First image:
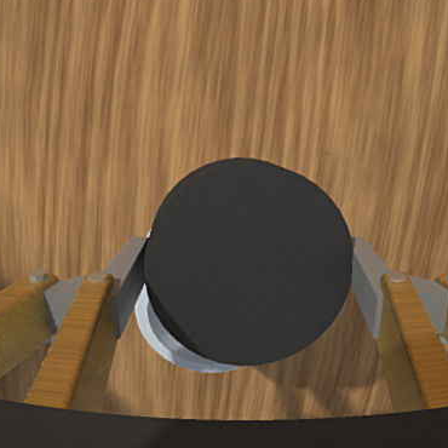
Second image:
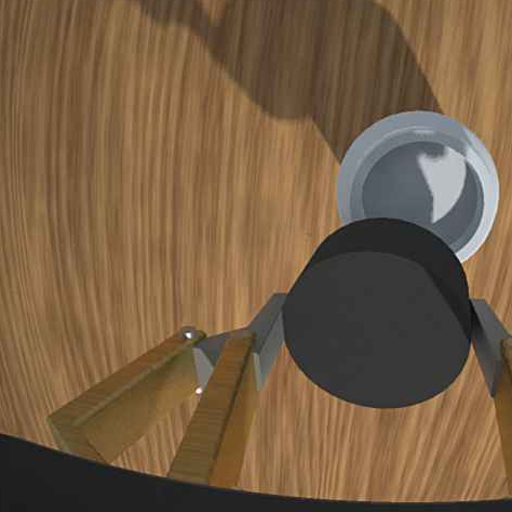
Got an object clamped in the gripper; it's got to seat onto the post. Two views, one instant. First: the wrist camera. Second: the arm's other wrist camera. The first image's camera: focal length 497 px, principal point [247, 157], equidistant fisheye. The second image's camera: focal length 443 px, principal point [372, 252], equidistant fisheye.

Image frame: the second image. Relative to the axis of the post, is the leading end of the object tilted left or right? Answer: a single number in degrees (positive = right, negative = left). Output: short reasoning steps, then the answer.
Leading end at [385, 295]
20 mm back along its center line: [376, 328]
If it were straight, that would be at [385, 321]
The difference has a component of 10.1 px left
At about 3.28 px/mm, that's 10.1 / 3.28 = 3.1 mm
Its rear end leans asin(3.1 / 20) = 9° that way, so its leading end points right
So: 9
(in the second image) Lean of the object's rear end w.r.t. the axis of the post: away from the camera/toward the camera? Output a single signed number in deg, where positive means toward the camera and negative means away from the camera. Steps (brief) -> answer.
Leading end at [385, 295]
20 mm back along its center line: [376, 328]
If it were straight, that would be at [385, 321]
The difference has a component of 6.4 px away from the camera
At about 2.95 px/mm, that's 6.4 / 2.95 = 2.2 mm
Its rear end leans asin(2.2 / 20) = 6° that way, so its leading end points toward the camera
So: -6
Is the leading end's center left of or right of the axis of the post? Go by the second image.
Left
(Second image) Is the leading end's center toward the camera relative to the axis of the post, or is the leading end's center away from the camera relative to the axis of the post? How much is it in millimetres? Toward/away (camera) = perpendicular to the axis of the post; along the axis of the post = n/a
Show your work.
The second image: leading end at [385, 295], post at [423, 203]
The first image: leading end at [240, 247], post at [207, 315]
Let g be the gap along the axis, d the offset away from the second image's camera, and s the offset to the right in the second image
s ≈ -17.4 mm
In the second image it looks 23.5 mm out along the axis: 0.21 g + 0.94 d + 0.26 s = 23.5
In the first image it looks -22.7 mm out along the axis: 0.5 g - 0.82 d + 0.29 s = -22.7
Solving: g = 9.9 mm, d = 27.6 mm
So: Away, 27.6 mm
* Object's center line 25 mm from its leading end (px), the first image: [251, 269]
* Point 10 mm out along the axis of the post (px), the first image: [205, 329]
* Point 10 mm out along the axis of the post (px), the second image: [425, 209]
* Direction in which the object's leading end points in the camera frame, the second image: [0.16, -0.42, 0.89]
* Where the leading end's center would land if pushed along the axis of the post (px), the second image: [385, 284]
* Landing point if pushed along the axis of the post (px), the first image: [240, 236]
